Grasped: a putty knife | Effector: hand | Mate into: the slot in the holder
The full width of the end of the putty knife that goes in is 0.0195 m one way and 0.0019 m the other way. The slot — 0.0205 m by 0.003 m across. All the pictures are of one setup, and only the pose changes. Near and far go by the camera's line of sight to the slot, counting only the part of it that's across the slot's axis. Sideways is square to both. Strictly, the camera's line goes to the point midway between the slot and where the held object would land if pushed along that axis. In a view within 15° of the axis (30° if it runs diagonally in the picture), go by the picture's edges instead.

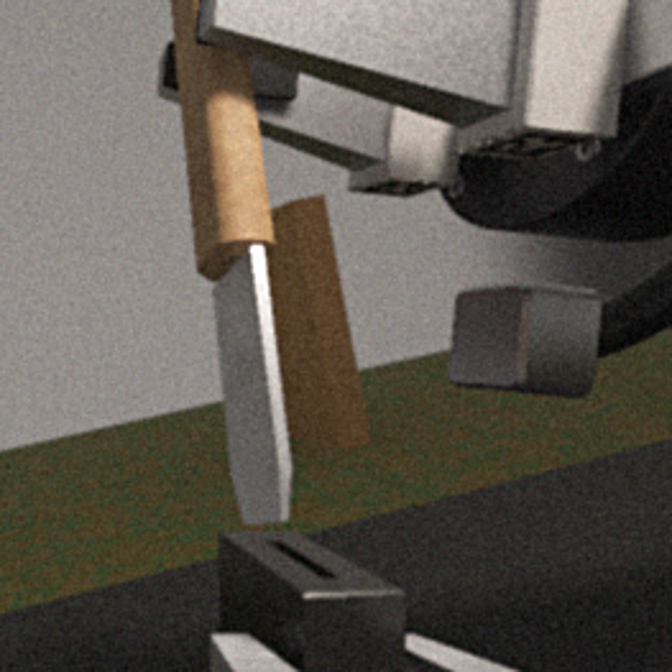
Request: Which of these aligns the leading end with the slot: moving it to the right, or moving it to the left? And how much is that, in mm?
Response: 5.1 mm right
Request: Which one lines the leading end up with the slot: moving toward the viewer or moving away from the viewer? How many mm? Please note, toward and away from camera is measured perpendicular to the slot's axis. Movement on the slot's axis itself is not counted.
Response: 5.1 mm away
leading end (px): (264, 523)
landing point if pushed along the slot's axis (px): (265, 563)

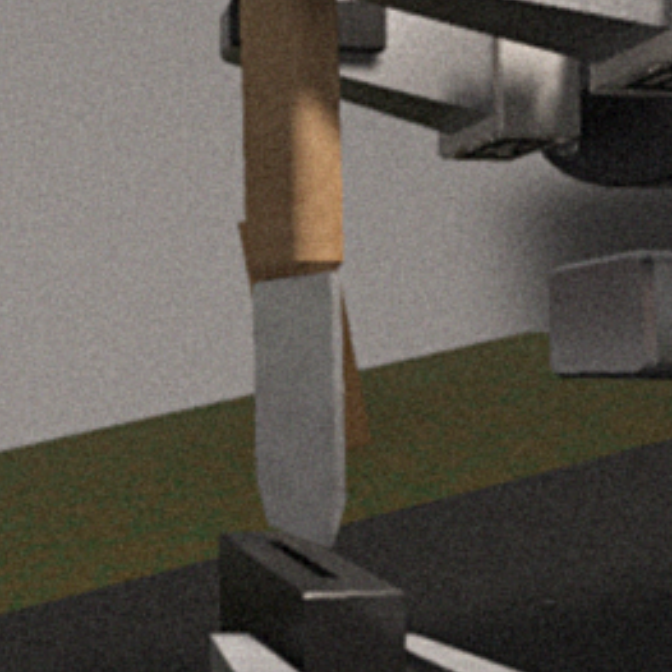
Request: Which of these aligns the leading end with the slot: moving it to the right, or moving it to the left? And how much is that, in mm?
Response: 0.1 mm left
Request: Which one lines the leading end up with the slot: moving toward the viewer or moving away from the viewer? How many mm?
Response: 4.7 mm toward
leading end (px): (298, 535)
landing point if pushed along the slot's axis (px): (298, 549)

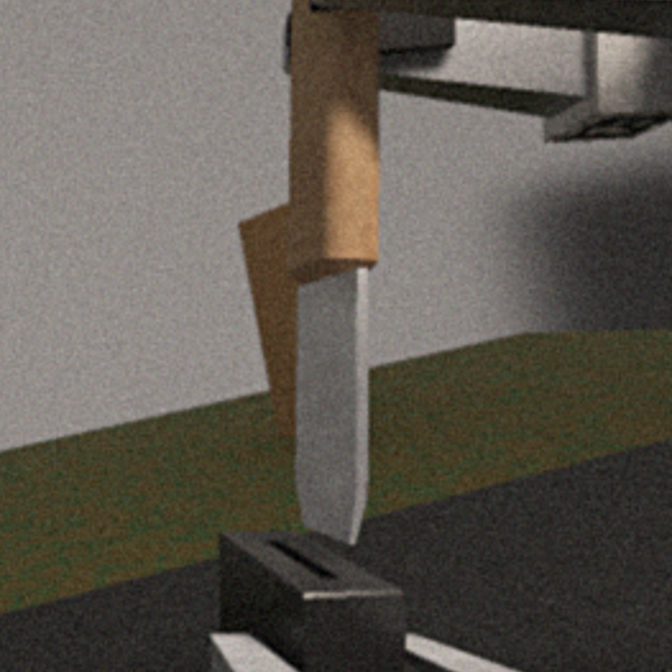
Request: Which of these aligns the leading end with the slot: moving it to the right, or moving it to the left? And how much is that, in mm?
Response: 4.6 mm left
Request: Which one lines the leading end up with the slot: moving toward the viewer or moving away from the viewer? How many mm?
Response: 6.0 mm toward
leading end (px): (327, 534)
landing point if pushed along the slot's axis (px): (328, 550)

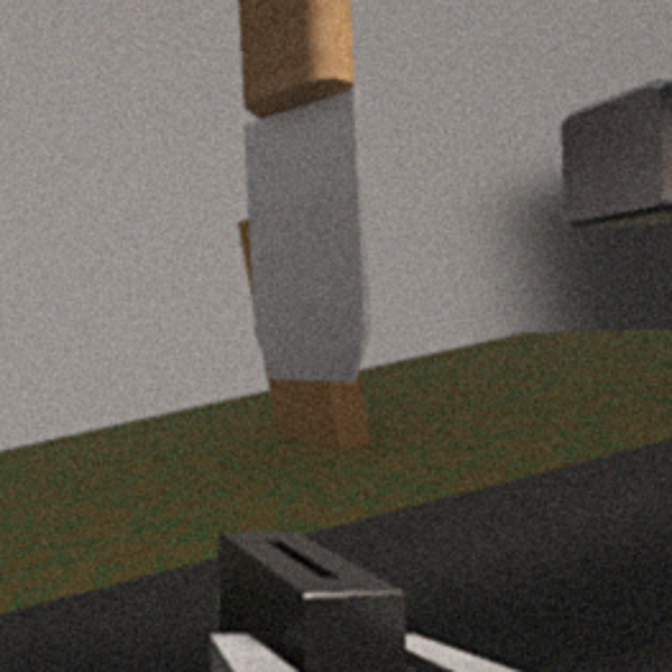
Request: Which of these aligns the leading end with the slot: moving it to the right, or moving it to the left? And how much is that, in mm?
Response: 2.3 mm left
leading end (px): (311, 380)
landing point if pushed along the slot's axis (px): (313, 558)

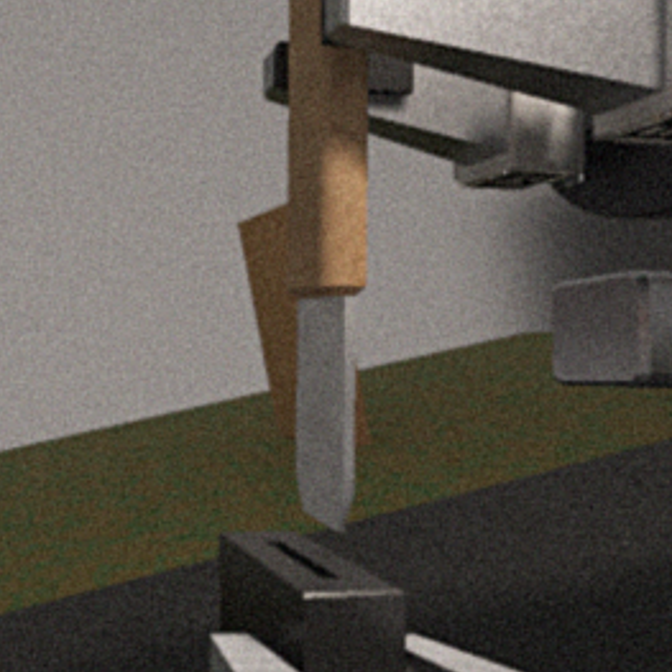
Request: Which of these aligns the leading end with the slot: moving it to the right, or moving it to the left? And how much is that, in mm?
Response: 4.1 mm left
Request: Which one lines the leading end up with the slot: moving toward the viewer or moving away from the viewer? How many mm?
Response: 25.6 mm toward
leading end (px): (322, 520)
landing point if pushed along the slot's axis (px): (322, 523)

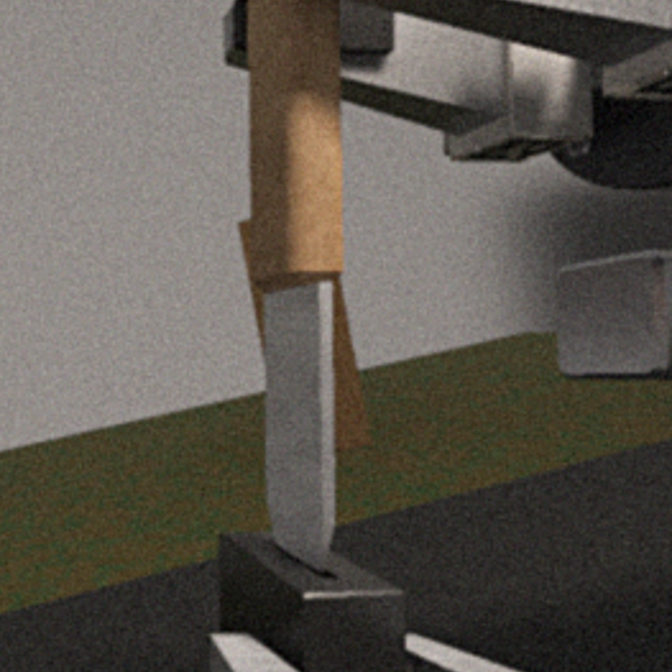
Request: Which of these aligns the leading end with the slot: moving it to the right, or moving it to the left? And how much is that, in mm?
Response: 0.0 mm
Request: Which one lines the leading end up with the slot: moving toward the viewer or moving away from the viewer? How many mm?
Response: 0.0 mm
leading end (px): (298, 556)
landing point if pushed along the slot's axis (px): (298, 557)

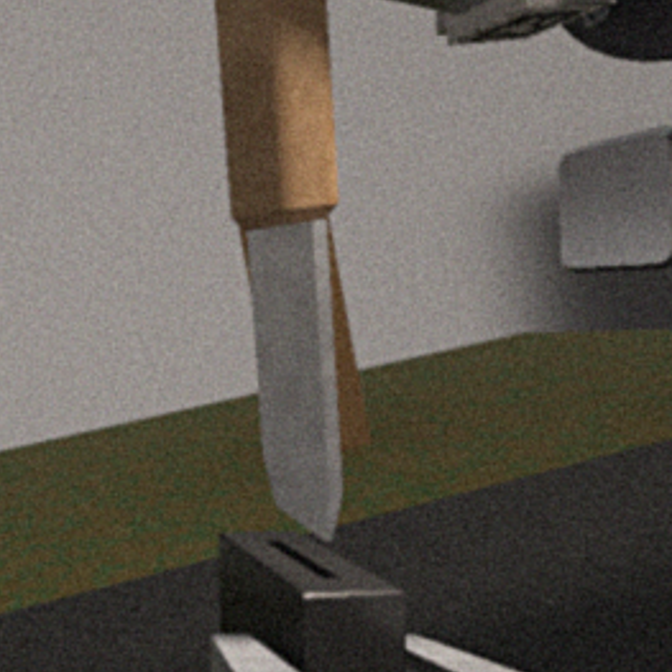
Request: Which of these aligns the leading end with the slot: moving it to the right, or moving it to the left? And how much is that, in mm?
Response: 0.7 mm left
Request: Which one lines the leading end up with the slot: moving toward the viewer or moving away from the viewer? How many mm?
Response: 10.2 mm away
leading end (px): (302, 521)
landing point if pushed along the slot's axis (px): (303, 577)

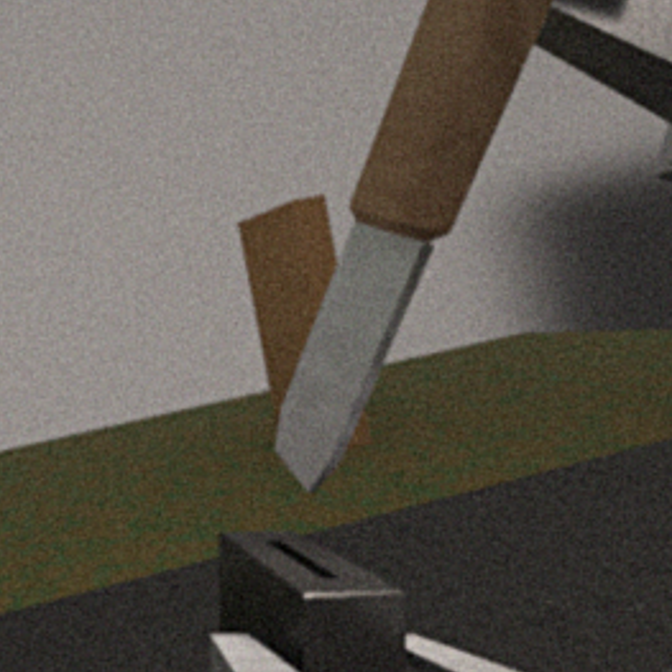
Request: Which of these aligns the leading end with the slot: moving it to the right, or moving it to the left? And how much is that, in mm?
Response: 0.7 mm right
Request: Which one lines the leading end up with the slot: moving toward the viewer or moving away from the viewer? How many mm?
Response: 10.1 mm toward
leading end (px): (293, 470)
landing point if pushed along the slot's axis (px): (294, 540)
